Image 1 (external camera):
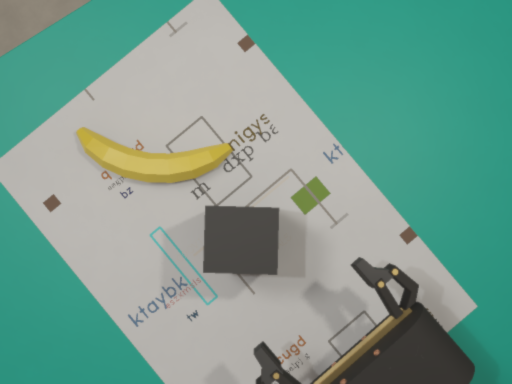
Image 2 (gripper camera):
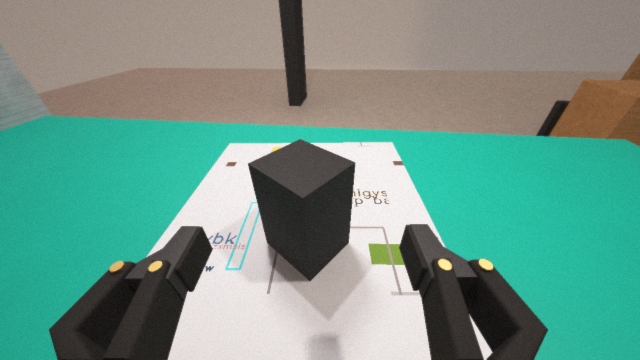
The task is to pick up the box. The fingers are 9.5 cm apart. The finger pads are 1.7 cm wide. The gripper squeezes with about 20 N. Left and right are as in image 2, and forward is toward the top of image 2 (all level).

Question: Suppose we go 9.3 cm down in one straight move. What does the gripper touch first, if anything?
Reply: The table
